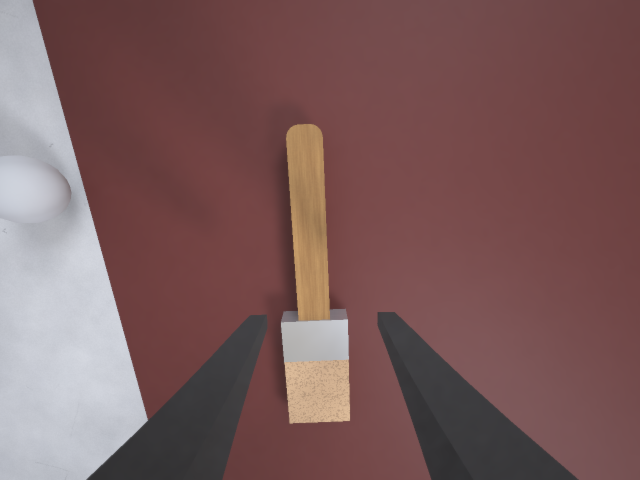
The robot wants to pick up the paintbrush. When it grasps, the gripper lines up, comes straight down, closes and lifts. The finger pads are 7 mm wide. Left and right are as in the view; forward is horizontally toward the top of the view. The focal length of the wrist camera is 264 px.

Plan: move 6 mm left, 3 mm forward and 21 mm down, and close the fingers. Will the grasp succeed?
No

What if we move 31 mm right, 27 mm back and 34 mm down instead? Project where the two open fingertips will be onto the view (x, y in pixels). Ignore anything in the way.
(331, 332) and (414, 330)

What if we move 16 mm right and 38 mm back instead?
(303, 391) and (406, 388)

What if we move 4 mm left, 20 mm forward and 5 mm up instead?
(253, 284) and (372, 281)

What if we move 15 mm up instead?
(259, 339) and (384, 336)
